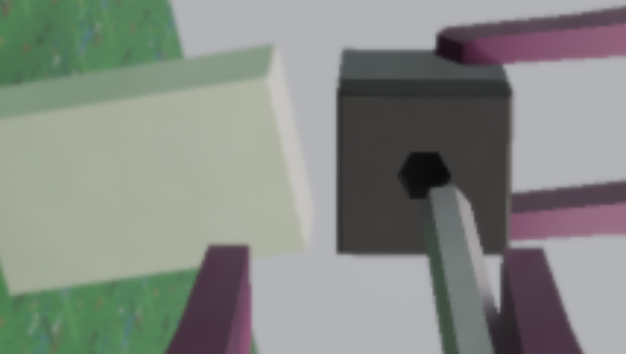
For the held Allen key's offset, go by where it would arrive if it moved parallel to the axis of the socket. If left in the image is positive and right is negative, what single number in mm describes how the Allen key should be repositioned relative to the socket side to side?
+1.4 mm

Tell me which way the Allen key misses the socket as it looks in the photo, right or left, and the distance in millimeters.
Right, 1.4 millimeters

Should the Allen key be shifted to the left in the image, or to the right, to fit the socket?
It should be shifted to the left.

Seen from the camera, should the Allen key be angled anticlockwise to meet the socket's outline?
No

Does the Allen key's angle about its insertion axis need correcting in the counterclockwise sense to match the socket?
No.
